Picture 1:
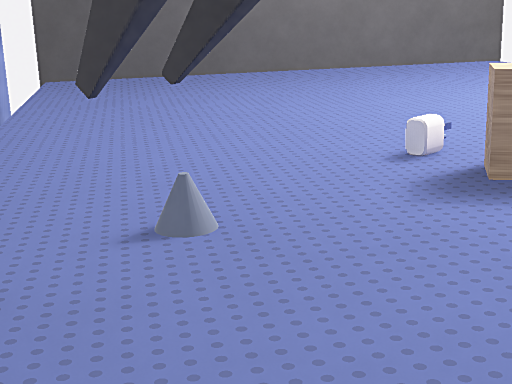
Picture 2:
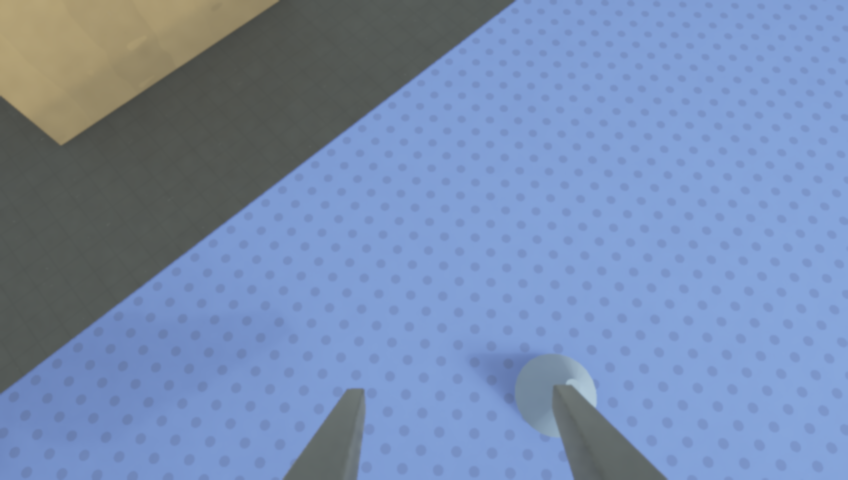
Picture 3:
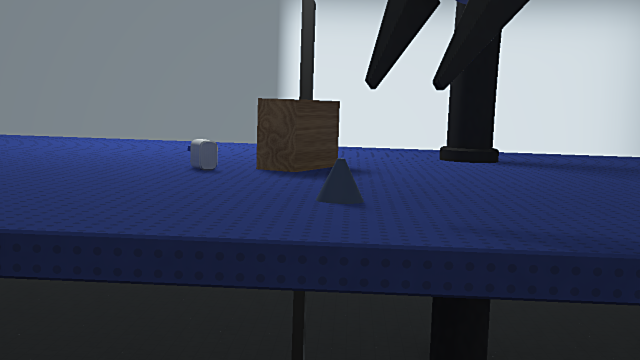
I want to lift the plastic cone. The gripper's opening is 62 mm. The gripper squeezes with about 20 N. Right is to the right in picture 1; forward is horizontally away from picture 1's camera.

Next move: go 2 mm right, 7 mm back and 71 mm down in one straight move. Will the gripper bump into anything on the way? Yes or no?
No
